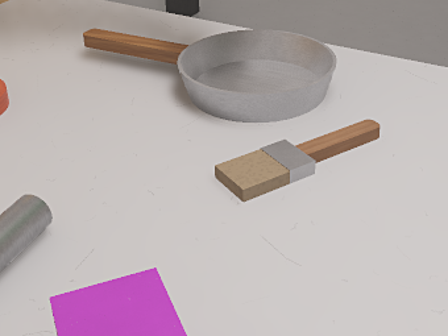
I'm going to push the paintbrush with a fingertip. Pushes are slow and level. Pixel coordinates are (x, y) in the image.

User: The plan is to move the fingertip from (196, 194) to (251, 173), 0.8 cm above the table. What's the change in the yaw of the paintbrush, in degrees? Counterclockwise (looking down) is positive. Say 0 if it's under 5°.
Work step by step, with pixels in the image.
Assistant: In the image, it goes mostly right.
The center of mass is at (294, 158).
The push's line passes through the center of mass.
Pushing right, through the center of mass, slides it with almost no turn.
Answer: 0
